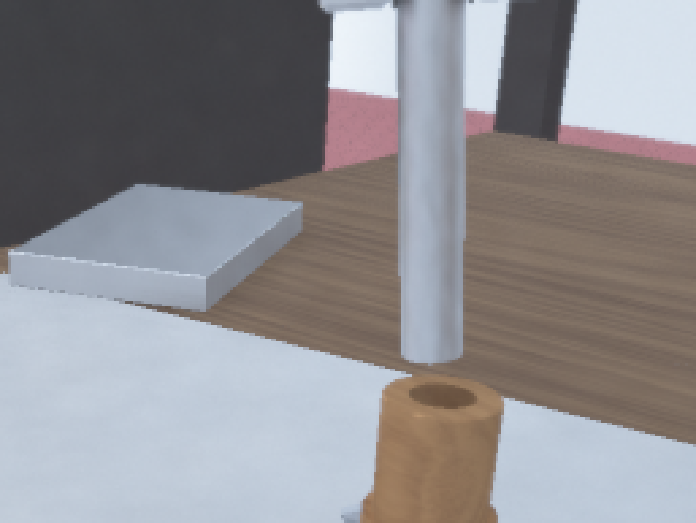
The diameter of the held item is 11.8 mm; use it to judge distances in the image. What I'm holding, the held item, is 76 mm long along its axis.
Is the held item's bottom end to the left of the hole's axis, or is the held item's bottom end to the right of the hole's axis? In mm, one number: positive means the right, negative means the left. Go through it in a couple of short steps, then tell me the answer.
Leading end at (431, 353), hole at (442, 395)
Gap along the axis ≈ 9.6 mm
Pushed straight in, it lands at (426, 399)
Its miss has a component of 15.5 px to the left
Scale that way ≈ 5.1 px/mm
Offset = 15.5 / 5.1 = 3.0 mm
So: -3.0
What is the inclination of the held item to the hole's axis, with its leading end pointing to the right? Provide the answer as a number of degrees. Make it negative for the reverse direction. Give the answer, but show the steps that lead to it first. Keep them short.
Leading end at (431, 353)
50 mm back along its center line: (431, 83)
If it were straight, that would be at (461, 82)
The difference has a component of 30.6 px to the left
At about 5.74 px/mm, that's 30.6 / 5.74 = 5.3 mm
Its rear end leans asin(5.3 / 50) = 6° that way, so its leading end points to the right
So: 6
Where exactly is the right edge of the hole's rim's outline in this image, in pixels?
(477, 399)
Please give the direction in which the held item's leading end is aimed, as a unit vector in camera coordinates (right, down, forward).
[0.08, 0.88, 0.46]
